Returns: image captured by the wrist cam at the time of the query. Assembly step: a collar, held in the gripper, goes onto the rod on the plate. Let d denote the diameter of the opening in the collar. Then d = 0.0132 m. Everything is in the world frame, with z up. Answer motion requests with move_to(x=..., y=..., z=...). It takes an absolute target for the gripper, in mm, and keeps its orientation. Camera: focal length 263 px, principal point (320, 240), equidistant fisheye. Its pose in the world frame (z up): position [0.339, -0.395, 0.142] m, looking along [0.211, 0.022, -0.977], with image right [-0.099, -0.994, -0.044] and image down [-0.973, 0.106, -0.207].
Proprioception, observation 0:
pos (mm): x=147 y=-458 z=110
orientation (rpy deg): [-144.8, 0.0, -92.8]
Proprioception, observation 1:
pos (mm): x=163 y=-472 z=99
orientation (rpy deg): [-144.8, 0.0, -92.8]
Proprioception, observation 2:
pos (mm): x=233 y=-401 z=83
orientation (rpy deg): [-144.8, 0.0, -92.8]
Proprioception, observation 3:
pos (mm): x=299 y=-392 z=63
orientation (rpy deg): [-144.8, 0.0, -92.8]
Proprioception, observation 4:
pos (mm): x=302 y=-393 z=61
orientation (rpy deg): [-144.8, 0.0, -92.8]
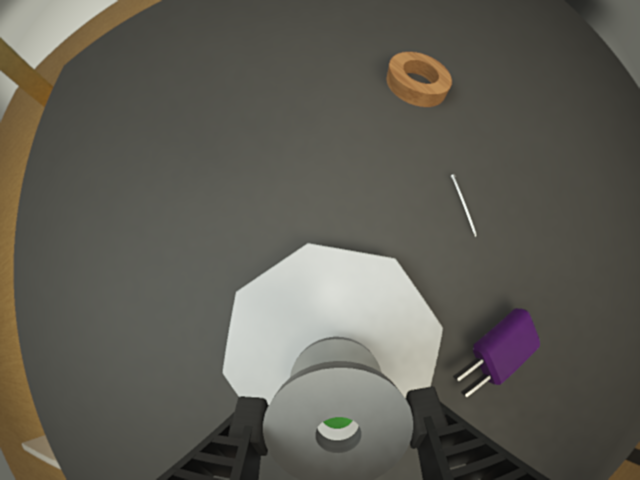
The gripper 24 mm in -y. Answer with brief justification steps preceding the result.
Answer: Now at x=302 y=-393 z=61
Move by x=0 y=-24 z=0
x: 302 + 0 = 302
y: -393 - 24 = -417
z: 61 + 0 = 61
So: move_to(x=302, y=-417, z=61)
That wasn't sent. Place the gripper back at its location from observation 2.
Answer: move_to(x=233, y=-401, z=83)
